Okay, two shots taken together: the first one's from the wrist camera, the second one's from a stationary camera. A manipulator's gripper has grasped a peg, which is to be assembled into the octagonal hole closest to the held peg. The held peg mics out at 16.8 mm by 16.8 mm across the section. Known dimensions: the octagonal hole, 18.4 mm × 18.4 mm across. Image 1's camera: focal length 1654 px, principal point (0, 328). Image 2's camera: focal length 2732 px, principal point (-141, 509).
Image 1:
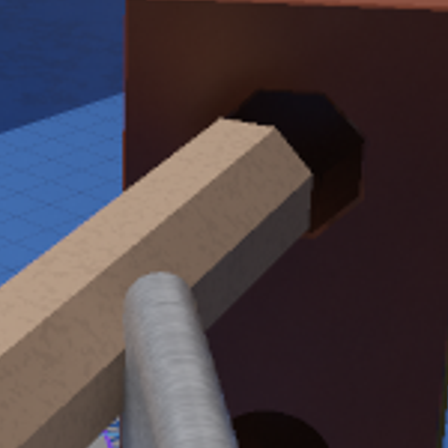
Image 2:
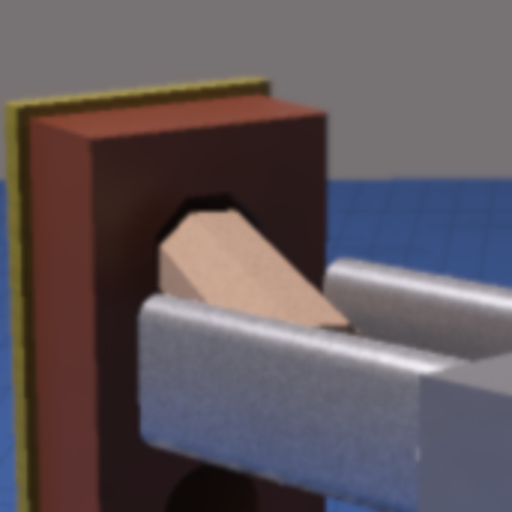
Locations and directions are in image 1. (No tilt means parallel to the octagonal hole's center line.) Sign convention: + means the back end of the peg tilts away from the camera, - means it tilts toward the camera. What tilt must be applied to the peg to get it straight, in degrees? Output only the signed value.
-3

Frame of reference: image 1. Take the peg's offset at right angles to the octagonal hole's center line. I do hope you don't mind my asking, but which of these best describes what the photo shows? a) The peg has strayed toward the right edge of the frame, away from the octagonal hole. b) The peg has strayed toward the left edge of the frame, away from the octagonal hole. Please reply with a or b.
b

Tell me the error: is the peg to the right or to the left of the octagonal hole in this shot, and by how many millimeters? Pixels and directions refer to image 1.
To the left, 4 millimeters

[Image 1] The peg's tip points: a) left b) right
b

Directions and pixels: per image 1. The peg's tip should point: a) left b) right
a
